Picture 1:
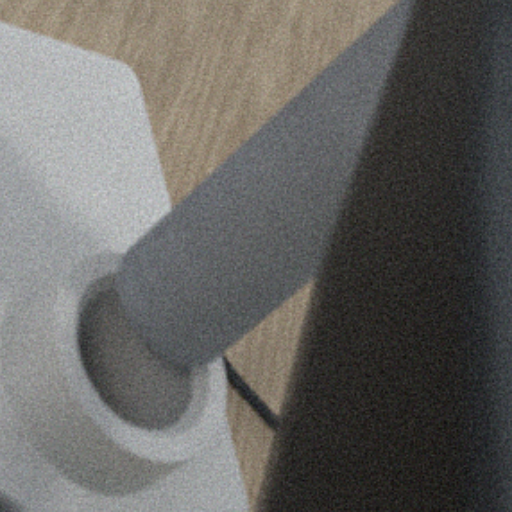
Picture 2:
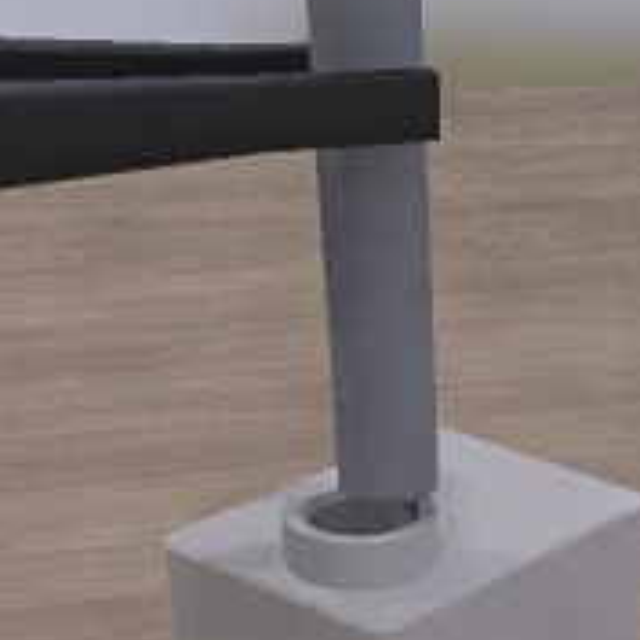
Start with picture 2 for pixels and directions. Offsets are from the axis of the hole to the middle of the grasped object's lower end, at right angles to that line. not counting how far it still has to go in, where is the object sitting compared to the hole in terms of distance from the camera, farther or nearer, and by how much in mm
farther, 1.5 mm

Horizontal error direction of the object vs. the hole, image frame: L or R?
R

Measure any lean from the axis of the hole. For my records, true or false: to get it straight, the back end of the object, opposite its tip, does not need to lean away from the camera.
True

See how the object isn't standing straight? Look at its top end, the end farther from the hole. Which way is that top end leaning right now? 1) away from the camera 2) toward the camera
1
